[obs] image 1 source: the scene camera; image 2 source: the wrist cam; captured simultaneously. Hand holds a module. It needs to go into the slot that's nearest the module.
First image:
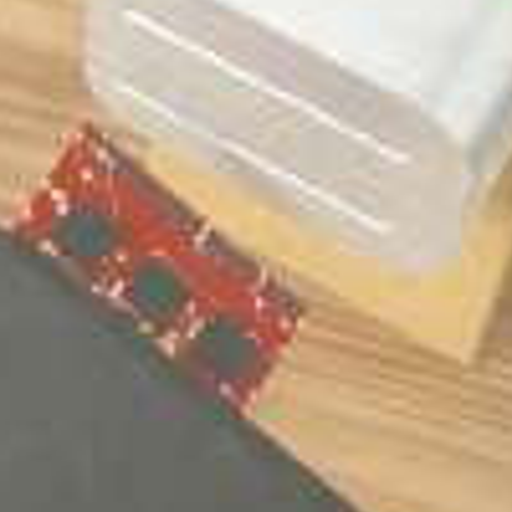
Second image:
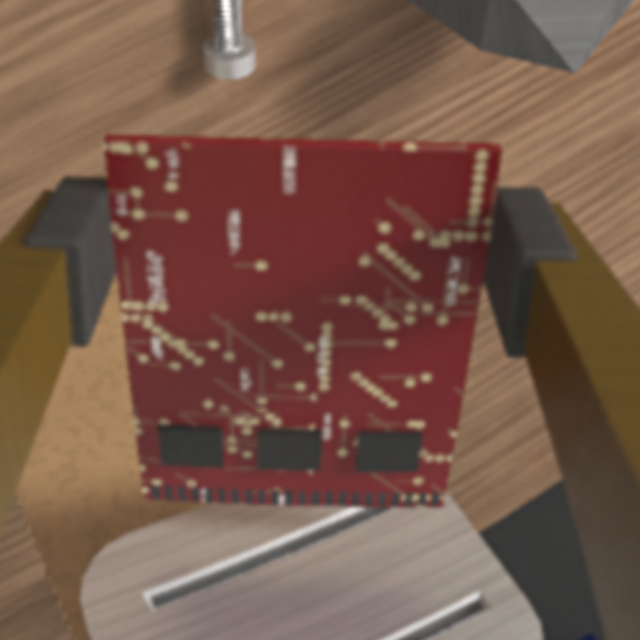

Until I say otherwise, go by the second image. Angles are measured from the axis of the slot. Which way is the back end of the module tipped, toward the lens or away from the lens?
Away from the lens

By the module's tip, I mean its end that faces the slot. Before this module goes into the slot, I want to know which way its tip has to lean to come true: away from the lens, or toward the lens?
Away from the lens

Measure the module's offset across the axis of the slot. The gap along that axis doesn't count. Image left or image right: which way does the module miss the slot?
Image right

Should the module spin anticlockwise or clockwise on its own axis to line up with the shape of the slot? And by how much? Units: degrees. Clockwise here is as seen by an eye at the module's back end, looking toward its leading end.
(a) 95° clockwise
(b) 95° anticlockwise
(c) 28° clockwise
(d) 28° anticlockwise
d

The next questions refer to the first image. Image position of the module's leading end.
(199, 216)

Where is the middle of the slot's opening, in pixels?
(250, 154)

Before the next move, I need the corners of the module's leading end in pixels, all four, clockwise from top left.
(87, 123), (91, 122), (310, 308), (305, 308)

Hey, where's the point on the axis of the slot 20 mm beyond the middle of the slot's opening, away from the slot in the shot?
(185, 256)

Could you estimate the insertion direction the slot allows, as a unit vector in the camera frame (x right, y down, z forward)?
[0.51, -0.73, 0.46]

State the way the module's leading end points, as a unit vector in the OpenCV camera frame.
[0.55, -0.75, 0.37]

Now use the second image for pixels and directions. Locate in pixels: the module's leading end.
(293, 502)

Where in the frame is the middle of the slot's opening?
(283, 547)

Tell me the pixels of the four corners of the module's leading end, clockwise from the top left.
(147, 492), (439, 500), (440, 508), (146, 500)

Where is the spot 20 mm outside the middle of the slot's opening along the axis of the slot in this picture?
(284, 480)

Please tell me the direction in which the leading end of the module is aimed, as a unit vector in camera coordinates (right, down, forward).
[0.00, 0.86, 0.51]

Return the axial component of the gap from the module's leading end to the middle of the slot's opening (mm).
13.2 mm

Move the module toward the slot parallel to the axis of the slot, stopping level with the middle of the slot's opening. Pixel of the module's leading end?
(291, 545)

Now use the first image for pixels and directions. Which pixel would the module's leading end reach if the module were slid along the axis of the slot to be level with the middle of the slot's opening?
(242, 148)

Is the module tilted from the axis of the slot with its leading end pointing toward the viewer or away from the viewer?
toward

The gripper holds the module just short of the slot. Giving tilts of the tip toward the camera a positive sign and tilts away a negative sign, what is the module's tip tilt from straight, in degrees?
+5°
